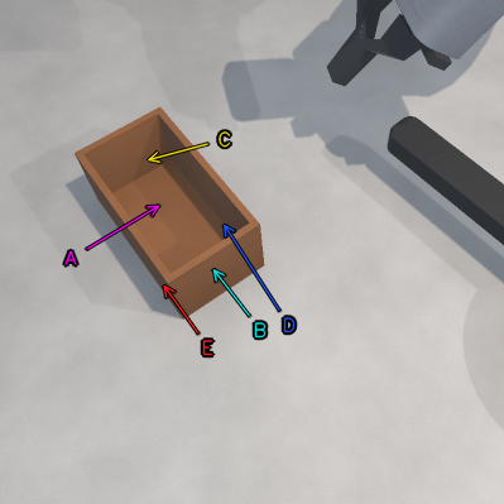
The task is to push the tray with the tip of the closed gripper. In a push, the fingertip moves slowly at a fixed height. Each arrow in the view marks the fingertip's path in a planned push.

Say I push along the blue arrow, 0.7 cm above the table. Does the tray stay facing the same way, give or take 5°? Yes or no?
No
